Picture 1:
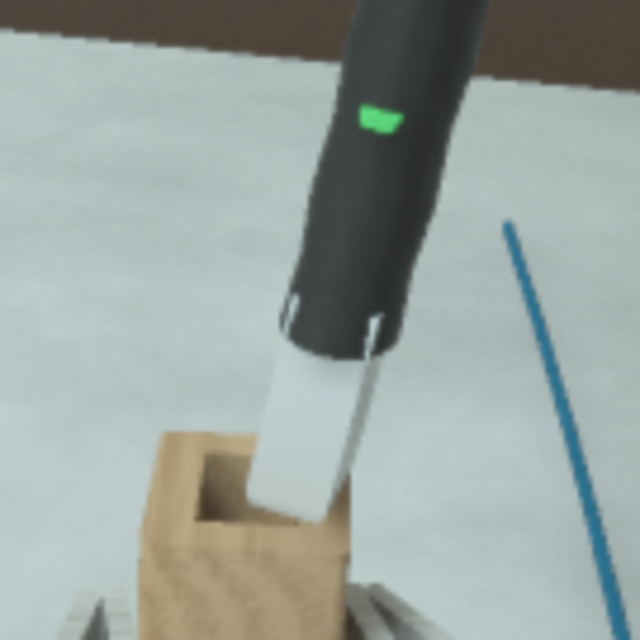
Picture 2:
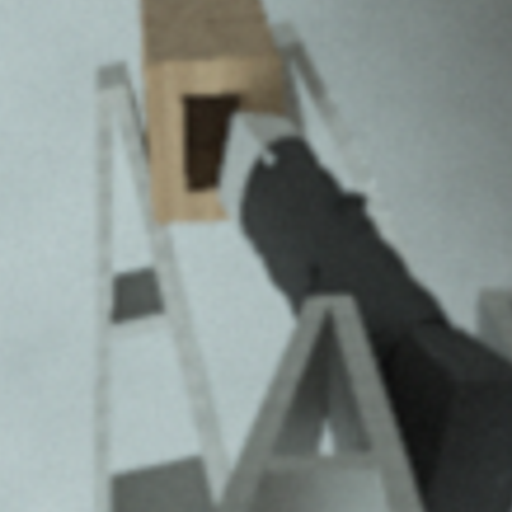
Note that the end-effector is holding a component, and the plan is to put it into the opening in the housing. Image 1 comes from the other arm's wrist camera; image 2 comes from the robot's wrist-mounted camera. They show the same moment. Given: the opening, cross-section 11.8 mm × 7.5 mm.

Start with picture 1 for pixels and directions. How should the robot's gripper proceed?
Swing the component's back end 9° left, pivoting on its tip. Roll it 12° counterclockwise, as seen from its back end. Move the component 4 mm left and 1 mm away from the camera. Then slide it straight in.
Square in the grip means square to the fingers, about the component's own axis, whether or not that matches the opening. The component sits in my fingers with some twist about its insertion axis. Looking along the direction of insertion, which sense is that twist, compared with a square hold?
Clockwise
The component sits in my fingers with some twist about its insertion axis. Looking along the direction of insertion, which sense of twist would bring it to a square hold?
Counterclockwise
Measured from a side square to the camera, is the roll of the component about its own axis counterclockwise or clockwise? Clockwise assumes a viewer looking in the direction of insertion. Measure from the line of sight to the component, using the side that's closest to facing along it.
clockwise
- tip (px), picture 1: [297, 489]
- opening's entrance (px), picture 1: [249, 488]
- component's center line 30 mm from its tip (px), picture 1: [399, 94]
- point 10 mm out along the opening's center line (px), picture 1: [256, 367]
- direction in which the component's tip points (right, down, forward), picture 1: [-0.13, 0.86, 0.50]
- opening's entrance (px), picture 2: [216, 142]
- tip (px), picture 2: [249, 154]
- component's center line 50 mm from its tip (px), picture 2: [389, 348]
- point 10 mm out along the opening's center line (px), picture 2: [222, 175]
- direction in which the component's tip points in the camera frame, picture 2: [-0.19, -0.40, 0.90]
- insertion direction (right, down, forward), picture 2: [-0.03, -0.43, 0.90]
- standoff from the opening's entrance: 1 mm
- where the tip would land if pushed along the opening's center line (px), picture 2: [248, 152]
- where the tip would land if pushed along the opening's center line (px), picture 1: [297, 498]
